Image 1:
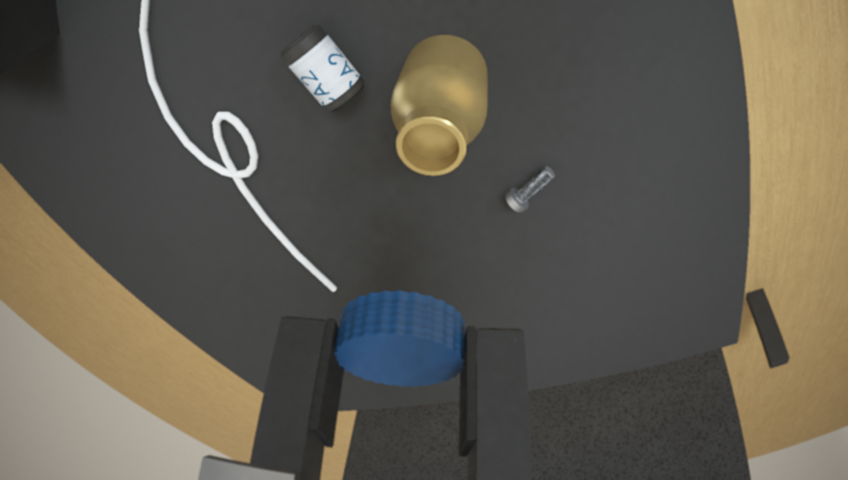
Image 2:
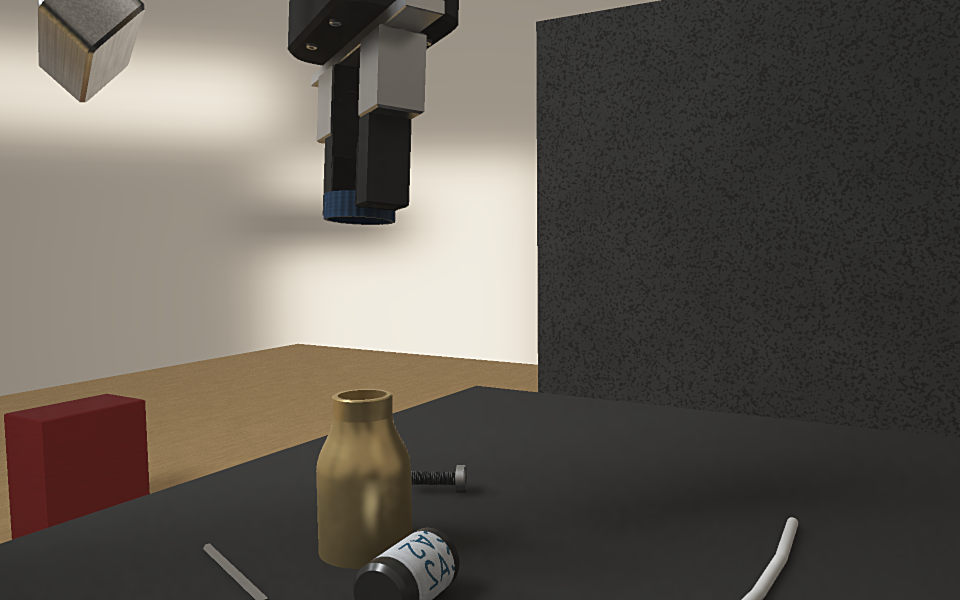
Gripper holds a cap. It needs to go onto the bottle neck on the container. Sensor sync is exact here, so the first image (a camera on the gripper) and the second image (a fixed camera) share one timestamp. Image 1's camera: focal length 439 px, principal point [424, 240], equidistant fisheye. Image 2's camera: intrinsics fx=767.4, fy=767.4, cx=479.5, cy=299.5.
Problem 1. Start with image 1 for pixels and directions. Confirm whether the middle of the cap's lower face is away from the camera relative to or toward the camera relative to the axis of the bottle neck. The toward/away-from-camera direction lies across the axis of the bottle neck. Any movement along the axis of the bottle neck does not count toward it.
away

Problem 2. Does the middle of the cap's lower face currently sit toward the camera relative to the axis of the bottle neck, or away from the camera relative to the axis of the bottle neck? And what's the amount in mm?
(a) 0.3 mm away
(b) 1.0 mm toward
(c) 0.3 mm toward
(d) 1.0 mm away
d

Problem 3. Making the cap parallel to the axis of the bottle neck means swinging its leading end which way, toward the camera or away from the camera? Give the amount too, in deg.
away, 4°

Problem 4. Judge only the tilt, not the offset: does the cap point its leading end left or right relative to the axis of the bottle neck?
left
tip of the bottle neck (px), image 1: [430, 148]
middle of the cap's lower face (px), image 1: [402, 324]
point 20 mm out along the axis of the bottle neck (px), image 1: [424, 179]
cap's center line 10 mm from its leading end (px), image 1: [399, 359]
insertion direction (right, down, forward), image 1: [0.12, -0.71, 0.70]
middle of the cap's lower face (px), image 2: [359, 220]
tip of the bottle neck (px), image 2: [362, 394]
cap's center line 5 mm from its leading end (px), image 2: [359, 209]
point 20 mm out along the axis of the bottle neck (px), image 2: [361, 351]
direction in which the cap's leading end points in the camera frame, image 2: [-0.03, 1.00, -0.02]
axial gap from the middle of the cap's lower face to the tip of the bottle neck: 79.4 mm
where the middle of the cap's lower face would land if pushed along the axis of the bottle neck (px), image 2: [363, 393]
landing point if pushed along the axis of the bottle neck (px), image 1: [434, 151]
